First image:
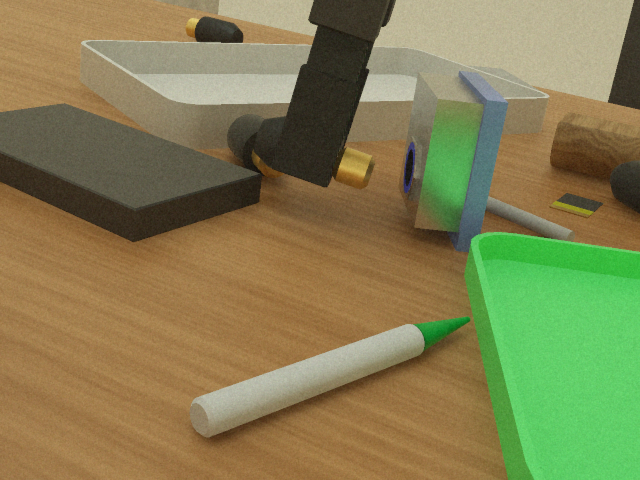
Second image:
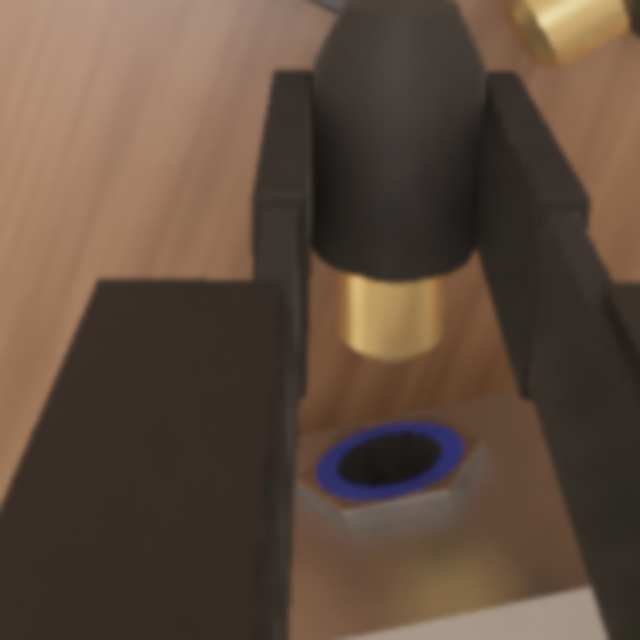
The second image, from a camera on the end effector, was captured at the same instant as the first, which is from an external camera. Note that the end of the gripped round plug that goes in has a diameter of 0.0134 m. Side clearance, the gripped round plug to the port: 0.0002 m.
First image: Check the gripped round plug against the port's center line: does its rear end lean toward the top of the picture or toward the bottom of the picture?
Up
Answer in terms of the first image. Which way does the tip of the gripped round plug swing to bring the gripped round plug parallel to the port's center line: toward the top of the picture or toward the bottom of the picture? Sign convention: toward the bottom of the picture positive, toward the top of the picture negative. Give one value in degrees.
-12.7
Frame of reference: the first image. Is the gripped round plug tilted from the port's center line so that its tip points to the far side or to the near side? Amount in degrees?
9.0° to the near side
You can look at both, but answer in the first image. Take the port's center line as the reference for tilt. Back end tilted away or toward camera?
away
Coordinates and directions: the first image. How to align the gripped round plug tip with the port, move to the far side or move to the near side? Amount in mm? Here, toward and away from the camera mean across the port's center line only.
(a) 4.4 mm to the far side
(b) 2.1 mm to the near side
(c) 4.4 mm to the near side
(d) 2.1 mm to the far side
c
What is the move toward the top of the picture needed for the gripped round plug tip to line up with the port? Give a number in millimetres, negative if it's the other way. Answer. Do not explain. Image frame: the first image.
4.1
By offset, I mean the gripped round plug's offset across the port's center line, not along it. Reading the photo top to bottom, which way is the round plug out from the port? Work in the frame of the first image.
Toward the bottom
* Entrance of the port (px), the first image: (409, 167)
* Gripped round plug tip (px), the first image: (371, 174)
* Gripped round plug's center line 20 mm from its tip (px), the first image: (321, 156)
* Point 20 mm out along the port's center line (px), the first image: (355, 161)
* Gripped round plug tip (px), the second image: (389, 342)
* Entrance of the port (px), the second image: (389, 458)
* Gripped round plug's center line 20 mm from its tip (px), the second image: (394, 200)
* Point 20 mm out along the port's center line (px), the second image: (357, 311)
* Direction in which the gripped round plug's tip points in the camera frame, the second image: [-0.02, 0.94, 0.35]
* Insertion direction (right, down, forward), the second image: [0.20, 0.96, 0.19]
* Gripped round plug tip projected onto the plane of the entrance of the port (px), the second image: (409, 435)
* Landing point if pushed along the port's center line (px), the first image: (405, 178)
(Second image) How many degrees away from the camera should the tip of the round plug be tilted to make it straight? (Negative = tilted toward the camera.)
-9.9°
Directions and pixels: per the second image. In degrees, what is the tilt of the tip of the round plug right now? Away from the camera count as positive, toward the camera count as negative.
+9.9°
